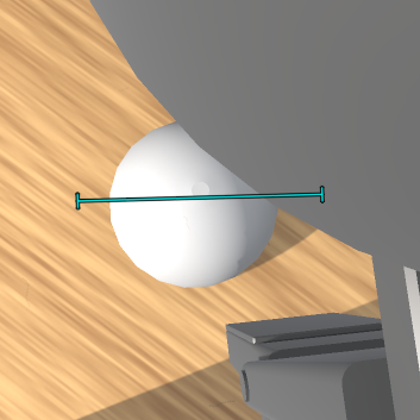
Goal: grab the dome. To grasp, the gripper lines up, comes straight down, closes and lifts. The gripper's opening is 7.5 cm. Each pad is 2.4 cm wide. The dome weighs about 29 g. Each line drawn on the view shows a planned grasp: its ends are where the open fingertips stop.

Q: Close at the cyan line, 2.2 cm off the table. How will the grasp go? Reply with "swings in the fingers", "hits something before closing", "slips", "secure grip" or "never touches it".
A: slips
